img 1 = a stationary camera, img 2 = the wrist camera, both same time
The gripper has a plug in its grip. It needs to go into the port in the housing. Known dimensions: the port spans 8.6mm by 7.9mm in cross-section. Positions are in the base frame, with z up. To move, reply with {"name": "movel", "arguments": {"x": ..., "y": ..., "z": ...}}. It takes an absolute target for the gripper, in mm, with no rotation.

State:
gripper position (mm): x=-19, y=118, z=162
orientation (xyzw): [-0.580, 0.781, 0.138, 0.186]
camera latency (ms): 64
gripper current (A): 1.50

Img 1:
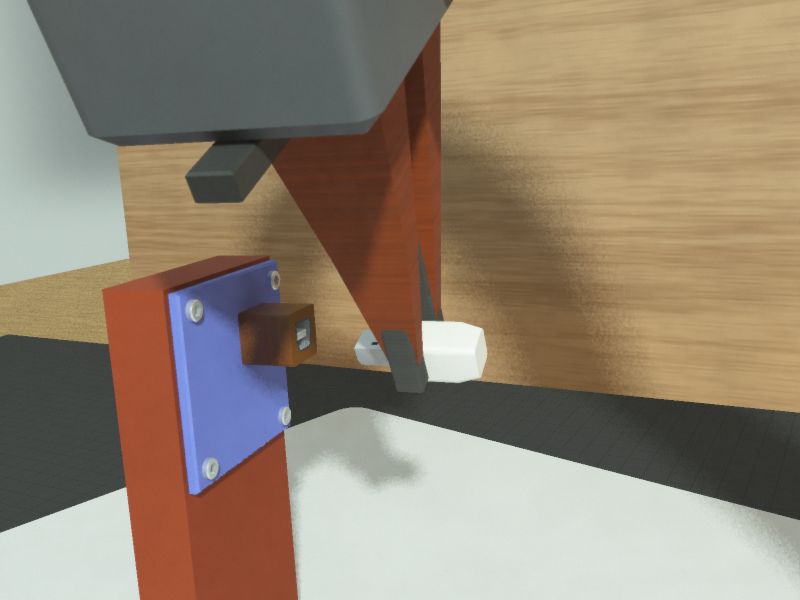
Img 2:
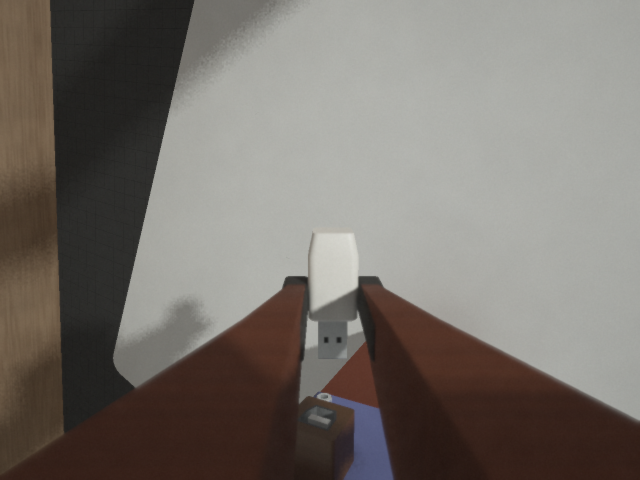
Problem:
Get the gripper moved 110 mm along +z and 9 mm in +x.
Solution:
{"name": "movel", "arguments": {"x": -10, "y": 118, "z": 272}}
